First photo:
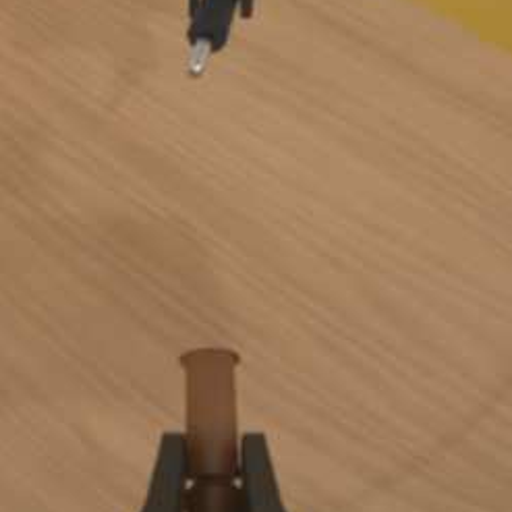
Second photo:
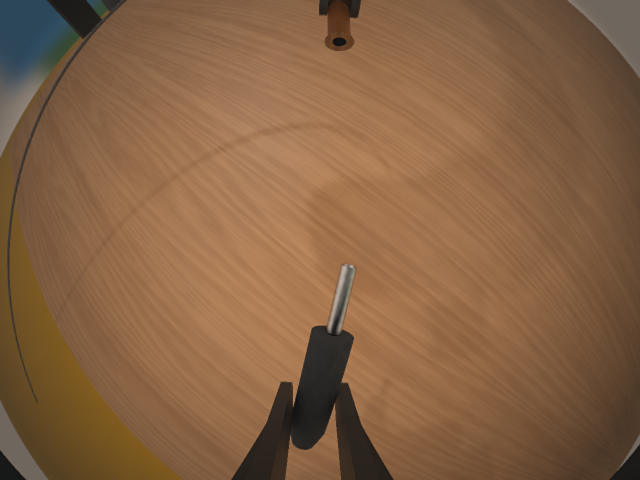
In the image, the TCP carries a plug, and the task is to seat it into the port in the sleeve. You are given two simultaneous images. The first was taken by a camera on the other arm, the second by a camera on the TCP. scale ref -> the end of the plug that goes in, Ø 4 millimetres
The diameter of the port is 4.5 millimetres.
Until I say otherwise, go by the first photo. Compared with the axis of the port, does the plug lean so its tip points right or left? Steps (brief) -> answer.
Tip at (193, 73)
30 mm back along its center line: (214, 15)
If it were straight, that would be at (193, 11)
The difference has a component of 20.4 px right
At about 3.54 px/mm, that's 20.4 / 3.54 = 5.8 mm
Its tail end leans asin(5.8 / 30) = 11° that way, so its tip points left
Answer: left
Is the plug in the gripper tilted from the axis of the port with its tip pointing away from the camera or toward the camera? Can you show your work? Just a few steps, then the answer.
Tip at (193, 73)
30 mm back along its center line: (214, 15)
If it were straight, that would be at (193, 11)
The difference has a component of 2.9 px away from the camera
At about 3.05 px/mm, that's 2.9 / 3.05 = 1.0 mm
Its tail end leans asin(1.0 / 30) = 2° that way, so its tip points toward the camera
Answer: toward
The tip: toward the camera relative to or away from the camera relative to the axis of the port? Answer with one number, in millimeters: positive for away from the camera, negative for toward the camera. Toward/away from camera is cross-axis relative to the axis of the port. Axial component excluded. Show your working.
The first photo: tip at (193, 73), port at (209, 360)
The second photo: tip at (349, 264), port at (339, 41)
Let g be the gap along the axis, d the offset away from the first photo's camera, and s the offset to the right in the first photo
s ≈ -2.1 mm
In the first photo it looks 65.0 mm out along the axis: 0.92 g - 0.39 d - 0.01 s = 65.0
In the second photo it looks 46.4 mm out along the axis: 0.71 g + 0.7 d - 0.08 s = 46.4
Solving: g = 69.0 mm, d = -3.9 mm
Answer: -3.9
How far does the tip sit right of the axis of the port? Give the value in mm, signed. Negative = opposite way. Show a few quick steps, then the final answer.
Tip at (193, 73), port at (209, 360)
Gap along the axis ≈ 69.0 mm
Pushed straight in, it lands at (195, 350)
Its miss has a component of 13.6 px left
Scale that way ≈ 6.59 px/mm
Offset = 13.6 / 6.59 = 2.1 mm
Answer: -2.1
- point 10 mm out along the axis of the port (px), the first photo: (208, 305)
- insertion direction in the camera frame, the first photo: [0.03, 0.68, -0.73]
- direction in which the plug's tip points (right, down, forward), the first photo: [-0.16, 0.65, -0.74]
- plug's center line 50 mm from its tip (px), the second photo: (307, 426)
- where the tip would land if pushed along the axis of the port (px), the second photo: (347, 34)
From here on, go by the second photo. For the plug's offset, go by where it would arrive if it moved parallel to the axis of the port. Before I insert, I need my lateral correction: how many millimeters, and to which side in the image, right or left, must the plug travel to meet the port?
2.5 mm, left
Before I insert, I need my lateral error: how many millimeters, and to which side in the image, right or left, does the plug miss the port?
2.5 mm, right
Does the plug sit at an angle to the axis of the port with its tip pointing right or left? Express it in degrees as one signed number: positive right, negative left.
+11
